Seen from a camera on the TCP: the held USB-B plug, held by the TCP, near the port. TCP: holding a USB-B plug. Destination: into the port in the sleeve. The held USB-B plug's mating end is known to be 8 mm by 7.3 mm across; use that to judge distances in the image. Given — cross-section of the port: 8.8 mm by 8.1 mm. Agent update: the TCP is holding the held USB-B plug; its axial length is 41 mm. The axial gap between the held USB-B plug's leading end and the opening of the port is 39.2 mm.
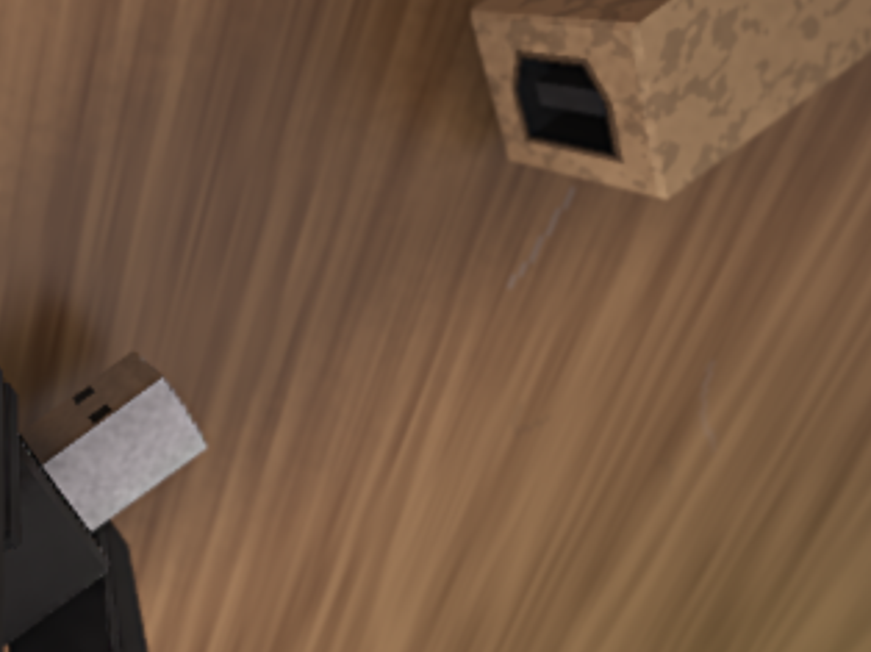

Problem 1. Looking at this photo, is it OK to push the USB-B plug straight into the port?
Yes. It's lined up and straight, so guide it straight in.
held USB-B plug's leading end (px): (168, 393)
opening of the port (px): (561, 104)
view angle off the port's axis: 57°
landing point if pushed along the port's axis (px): (562, 105)
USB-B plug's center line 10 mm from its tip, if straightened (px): (69, 465)
